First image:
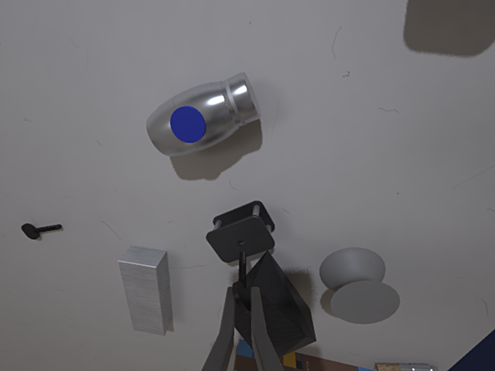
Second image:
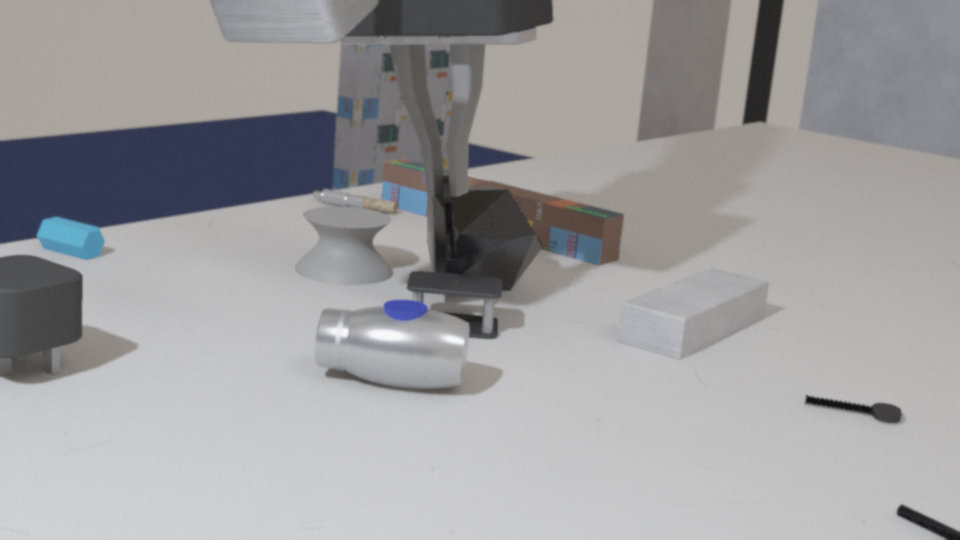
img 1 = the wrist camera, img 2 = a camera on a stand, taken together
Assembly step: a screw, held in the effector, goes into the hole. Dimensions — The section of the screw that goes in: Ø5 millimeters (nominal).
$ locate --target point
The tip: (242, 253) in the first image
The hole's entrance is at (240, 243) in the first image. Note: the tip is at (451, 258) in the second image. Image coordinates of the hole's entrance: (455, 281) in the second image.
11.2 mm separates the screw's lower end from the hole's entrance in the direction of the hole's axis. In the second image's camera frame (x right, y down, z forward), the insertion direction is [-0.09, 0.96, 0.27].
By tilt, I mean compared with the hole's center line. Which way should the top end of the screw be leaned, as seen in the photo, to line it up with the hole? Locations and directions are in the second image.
Right
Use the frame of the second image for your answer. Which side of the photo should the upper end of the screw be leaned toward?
The right.
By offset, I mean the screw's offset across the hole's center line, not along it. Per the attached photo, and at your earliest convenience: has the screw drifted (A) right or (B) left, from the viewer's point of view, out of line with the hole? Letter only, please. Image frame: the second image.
B
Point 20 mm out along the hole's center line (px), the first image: (236, 263)
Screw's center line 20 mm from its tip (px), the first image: (242, 275)
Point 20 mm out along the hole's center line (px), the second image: (458, 242)
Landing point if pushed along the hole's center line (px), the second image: (450, 280)
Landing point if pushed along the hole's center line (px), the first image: (244, 243)
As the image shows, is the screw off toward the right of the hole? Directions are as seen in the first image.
Yes
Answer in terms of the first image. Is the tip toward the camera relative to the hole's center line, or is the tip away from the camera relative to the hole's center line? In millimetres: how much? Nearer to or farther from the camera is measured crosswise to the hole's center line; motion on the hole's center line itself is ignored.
0.9 mm toward
